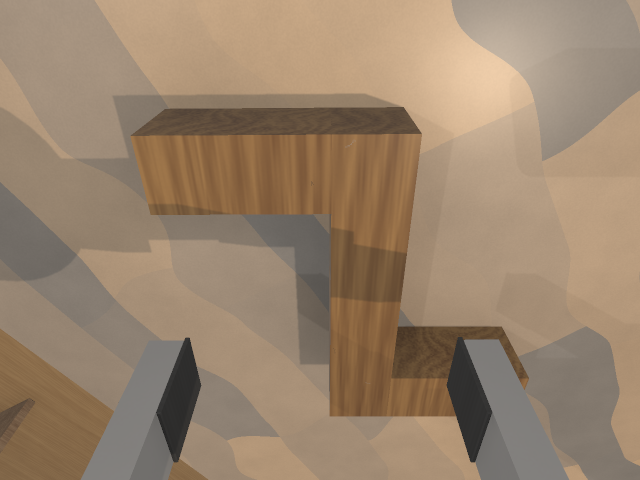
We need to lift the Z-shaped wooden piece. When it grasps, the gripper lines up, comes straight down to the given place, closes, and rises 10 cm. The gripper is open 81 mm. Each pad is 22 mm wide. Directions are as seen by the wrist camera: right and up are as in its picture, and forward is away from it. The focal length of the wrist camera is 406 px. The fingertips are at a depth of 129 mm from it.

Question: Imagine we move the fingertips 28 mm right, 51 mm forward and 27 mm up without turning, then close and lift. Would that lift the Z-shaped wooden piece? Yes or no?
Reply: Yes

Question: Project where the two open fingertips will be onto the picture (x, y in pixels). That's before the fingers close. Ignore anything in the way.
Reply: (295, 266) and (478, 266)

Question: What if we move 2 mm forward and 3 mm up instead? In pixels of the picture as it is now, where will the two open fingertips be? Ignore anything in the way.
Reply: (198, 349) and (449, 348)

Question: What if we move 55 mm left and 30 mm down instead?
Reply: (23, 457) and (278, 457)

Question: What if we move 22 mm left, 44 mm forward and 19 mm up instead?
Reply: (176, 286) and (367, 286)
